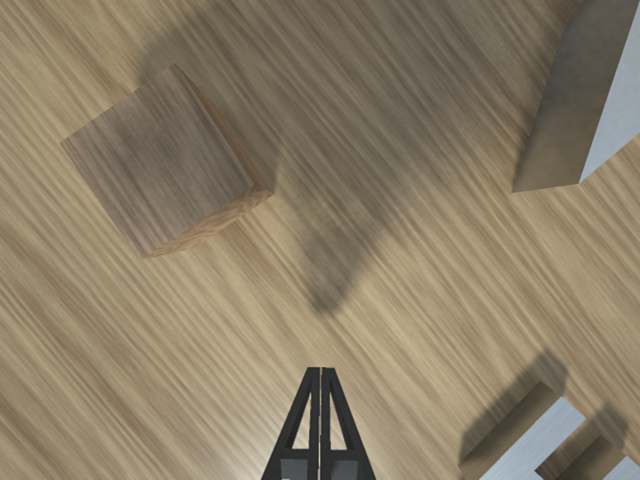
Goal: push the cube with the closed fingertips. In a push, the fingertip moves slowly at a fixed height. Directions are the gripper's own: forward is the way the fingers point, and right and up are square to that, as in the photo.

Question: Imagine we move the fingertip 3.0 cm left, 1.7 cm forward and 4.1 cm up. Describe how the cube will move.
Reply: It slides along with almost no turn.

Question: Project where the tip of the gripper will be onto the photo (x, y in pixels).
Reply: (210, 204)

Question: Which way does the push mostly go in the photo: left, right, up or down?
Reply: up

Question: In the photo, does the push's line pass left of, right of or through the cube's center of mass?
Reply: Through it

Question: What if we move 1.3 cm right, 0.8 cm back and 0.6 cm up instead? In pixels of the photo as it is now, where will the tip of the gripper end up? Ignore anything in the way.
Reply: (375, 381)

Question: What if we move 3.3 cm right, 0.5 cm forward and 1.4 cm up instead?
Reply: (446, 321)

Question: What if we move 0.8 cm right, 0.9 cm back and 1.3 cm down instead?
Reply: (350, 436)

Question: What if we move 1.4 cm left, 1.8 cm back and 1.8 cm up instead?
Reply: (253, 375)
